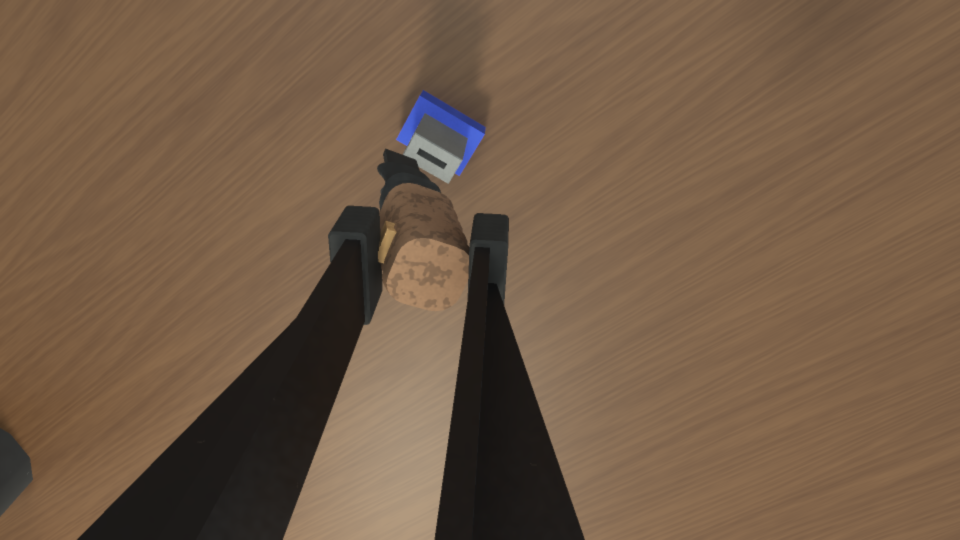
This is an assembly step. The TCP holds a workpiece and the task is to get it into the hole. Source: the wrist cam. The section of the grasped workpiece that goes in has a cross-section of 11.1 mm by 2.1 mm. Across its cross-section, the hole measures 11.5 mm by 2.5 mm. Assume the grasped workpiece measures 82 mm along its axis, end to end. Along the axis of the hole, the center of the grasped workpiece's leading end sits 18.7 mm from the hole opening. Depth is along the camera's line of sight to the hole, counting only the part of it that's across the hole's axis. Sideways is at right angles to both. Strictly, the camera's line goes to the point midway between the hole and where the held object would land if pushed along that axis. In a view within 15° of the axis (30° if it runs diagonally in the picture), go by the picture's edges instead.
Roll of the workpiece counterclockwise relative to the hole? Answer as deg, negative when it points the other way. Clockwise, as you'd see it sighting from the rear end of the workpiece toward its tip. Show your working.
Across its tip, its midline runs from [384, 151] to [414, 161]
Matched to the hole, that would run from [385, 149] to [413, 163]
So it's rolled about 6° counterclockwise
So: 6

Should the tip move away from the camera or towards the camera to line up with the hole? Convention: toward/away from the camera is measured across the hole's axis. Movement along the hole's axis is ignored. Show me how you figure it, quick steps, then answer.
Tip at [399, 156], hole at [431, 158]
Gap along the axis ≈ 18.7 mm
Pushed straight in, it lands at [408, 140]
Its miss has a component of 6.4 px towards the camera
Scale that way ≈ 2.63 px/mm
Offset = 6.4 / 2.63 = 2.4 mm
So: Away

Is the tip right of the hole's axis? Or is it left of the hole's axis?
Left

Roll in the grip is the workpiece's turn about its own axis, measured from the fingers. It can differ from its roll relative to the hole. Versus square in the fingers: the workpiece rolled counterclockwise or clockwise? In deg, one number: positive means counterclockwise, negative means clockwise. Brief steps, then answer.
Across its tip, its midline runs from [384, 151] to [414, 161]
Square in the fingers, that would run from [383, 156] to [415, 156]
So it's rolled about 22° clockwise
So: -22

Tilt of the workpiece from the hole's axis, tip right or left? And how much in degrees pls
Left, 13°

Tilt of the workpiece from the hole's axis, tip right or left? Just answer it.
Left
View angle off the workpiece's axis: 19°
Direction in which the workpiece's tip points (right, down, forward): [-0.19, -0.47, 0.86]
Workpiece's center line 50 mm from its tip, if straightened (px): [368, 215]
